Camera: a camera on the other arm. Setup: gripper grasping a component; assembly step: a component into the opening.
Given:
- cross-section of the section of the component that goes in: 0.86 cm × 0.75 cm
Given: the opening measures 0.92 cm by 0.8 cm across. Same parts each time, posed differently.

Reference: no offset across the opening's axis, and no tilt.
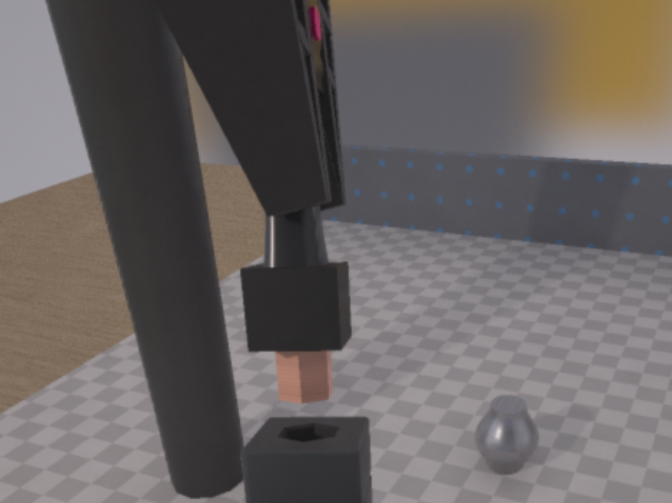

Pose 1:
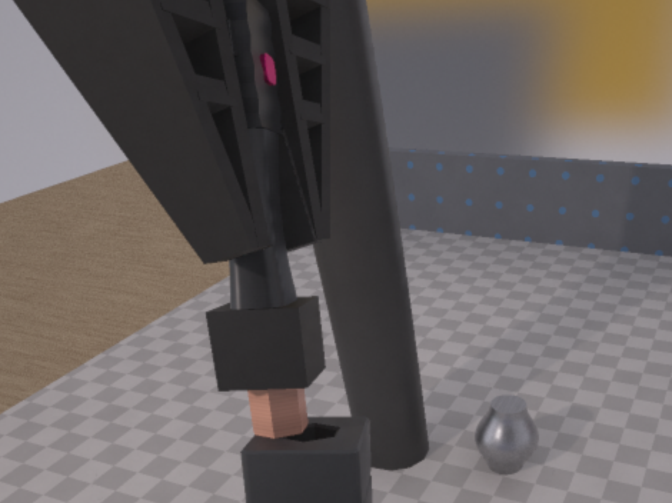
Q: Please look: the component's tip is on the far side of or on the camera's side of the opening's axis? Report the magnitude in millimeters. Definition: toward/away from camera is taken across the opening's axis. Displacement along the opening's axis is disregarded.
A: Far side, 1 mm

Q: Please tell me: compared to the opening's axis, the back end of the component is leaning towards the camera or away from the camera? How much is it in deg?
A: Towards, 1°

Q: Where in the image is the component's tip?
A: (281, 430)

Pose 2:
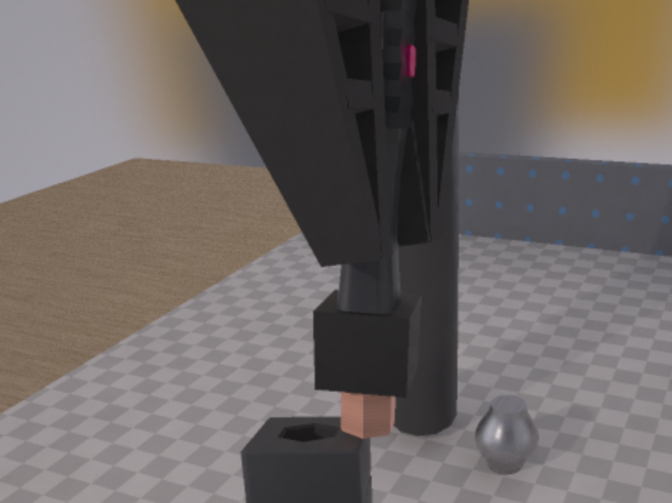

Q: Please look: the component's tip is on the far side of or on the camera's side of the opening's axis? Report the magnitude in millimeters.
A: Camera's side, 1 mm

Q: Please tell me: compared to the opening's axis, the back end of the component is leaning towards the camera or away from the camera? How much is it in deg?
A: Towards, 8°

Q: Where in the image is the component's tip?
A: (368, 427)

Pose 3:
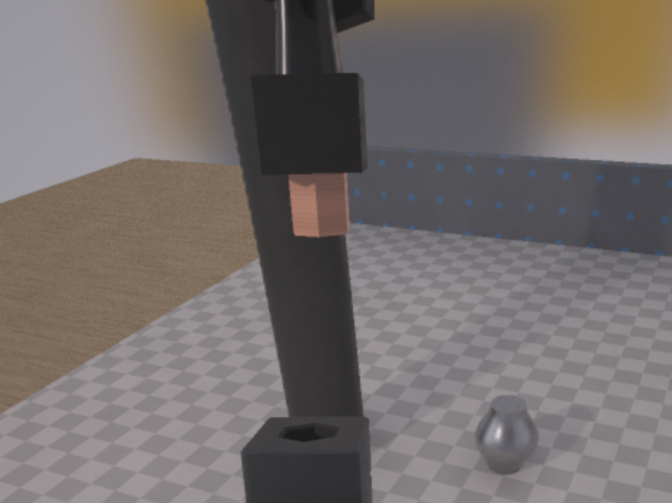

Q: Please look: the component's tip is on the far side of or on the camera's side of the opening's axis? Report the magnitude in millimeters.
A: Far side, 1 mm

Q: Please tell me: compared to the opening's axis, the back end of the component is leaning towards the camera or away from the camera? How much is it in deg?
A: Towards, 7°

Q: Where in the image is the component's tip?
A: (322, 232)
